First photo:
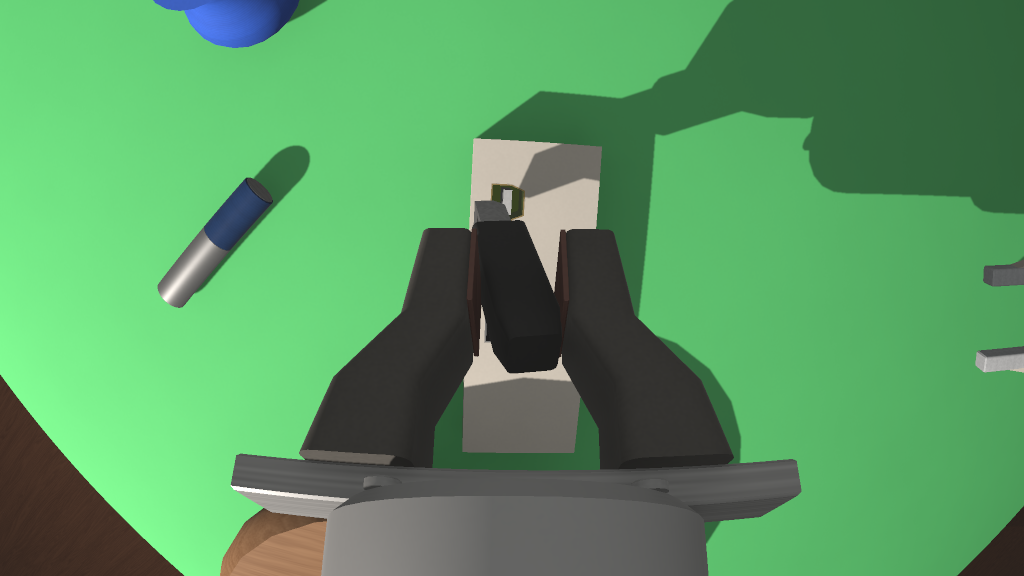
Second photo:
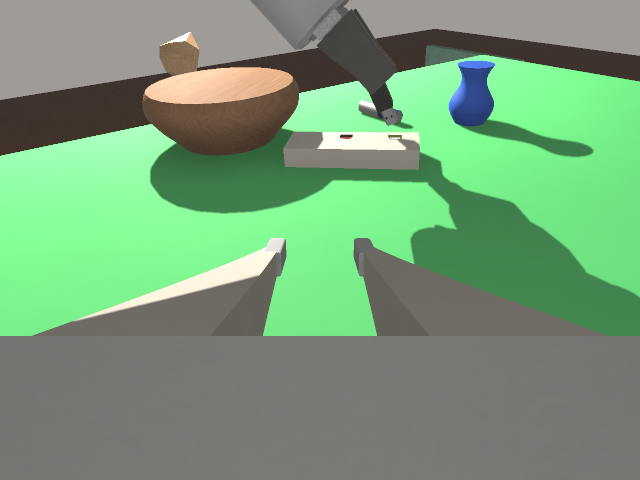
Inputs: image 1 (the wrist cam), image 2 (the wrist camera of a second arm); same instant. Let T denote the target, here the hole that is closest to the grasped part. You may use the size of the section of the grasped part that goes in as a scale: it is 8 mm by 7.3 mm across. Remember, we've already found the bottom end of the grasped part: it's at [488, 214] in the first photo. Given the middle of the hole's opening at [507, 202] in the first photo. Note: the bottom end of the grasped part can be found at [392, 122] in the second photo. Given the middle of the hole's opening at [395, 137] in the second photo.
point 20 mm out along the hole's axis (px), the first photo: [514, 210]
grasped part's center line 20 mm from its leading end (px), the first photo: [503, 261]
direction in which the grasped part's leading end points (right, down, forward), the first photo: [-0.19, -0.60, 0.78]
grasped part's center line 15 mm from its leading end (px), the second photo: [383, 102]
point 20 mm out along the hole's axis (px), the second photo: [396, 107]
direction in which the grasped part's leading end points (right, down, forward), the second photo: [0.45, 0.72, 0.54]
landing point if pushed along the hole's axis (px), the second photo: [391, 134]
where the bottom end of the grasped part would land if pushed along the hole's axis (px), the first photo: [487, 211]
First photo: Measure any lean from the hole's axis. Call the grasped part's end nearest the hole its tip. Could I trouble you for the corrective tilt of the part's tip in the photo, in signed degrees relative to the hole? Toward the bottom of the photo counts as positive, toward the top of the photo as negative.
+23.2°
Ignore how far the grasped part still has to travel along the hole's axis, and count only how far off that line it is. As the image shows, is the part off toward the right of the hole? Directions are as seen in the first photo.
No
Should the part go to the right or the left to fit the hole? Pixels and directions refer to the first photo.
It should go to the right.
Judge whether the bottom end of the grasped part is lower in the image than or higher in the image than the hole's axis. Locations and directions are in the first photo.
lower
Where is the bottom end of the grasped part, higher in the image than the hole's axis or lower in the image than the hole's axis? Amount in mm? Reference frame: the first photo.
2 mm lower
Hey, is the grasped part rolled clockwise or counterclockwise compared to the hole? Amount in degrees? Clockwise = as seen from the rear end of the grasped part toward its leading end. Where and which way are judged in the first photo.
2.0° counterclockwise
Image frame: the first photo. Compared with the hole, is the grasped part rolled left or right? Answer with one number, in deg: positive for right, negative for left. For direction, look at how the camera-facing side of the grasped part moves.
-2.0
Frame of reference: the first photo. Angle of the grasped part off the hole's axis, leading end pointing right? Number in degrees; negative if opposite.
-6.8
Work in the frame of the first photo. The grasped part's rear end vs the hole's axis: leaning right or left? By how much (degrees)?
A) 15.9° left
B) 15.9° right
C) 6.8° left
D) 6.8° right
D
